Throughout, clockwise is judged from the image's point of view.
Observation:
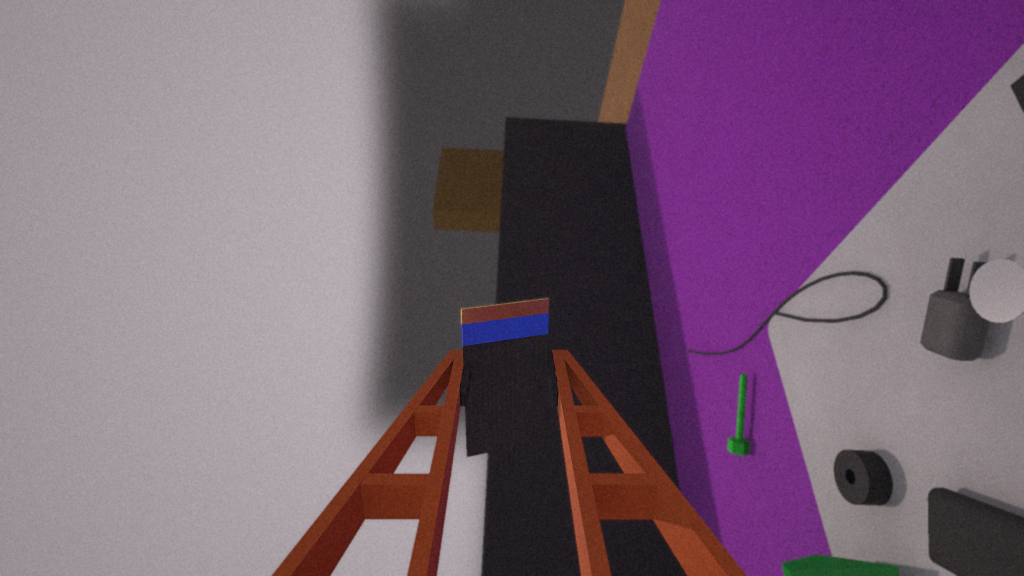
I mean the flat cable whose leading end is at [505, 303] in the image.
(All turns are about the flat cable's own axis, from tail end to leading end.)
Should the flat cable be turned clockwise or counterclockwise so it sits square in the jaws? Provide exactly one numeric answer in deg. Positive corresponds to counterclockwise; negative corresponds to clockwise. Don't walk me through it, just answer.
-17
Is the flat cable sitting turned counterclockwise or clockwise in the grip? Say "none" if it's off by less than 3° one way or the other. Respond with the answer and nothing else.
counterclockwise
